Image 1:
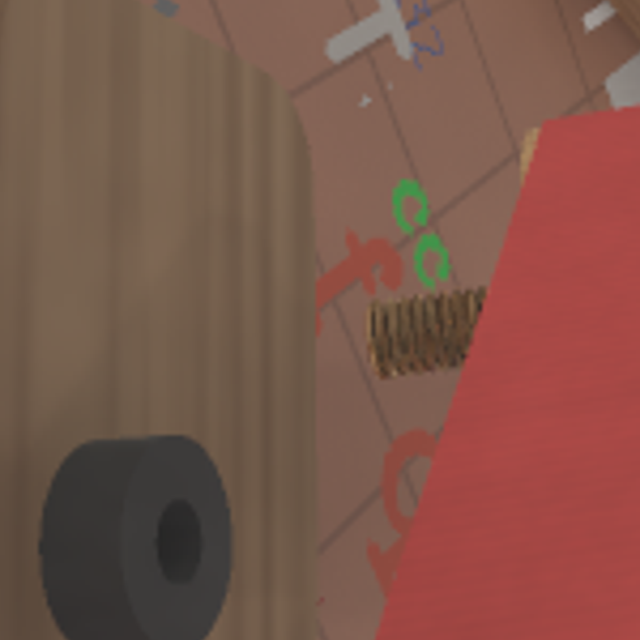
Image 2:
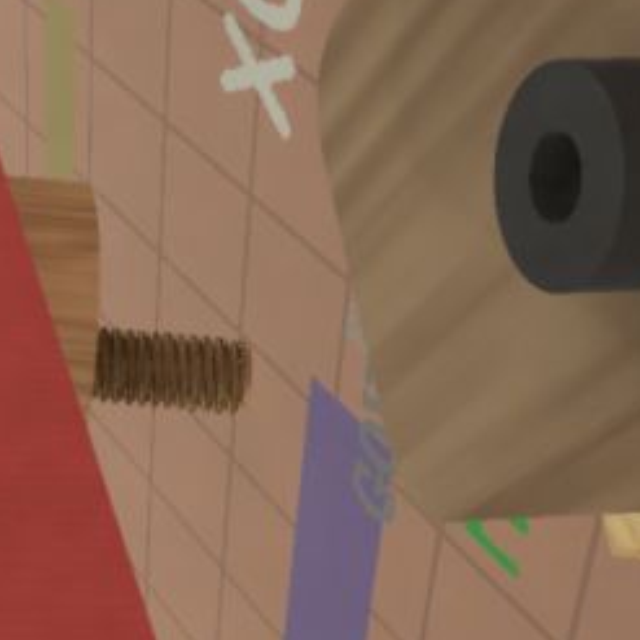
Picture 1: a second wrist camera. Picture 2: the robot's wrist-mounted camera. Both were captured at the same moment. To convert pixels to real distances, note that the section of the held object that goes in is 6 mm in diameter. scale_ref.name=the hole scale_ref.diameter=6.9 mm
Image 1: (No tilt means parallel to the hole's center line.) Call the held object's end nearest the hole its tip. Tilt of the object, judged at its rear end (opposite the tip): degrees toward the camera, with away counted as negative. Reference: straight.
-10°
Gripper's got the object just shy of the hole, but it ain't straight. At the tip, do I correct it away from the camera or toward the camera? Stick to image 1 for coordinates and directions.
Away
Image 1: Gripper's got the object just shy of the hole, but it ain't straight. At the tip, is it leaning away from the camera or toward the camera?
Toward
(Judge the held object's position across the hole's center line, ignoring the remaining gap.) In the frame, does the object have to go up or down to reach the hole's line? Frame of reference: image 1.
It has to go down in the frame.
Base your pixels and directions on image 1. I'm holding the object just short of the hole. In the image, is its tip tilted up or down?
Down
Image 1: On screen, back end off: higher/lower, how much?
Higher, 3°
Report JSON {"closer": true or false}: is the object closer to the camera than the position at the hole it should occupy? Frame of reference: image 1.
{"closer": true}
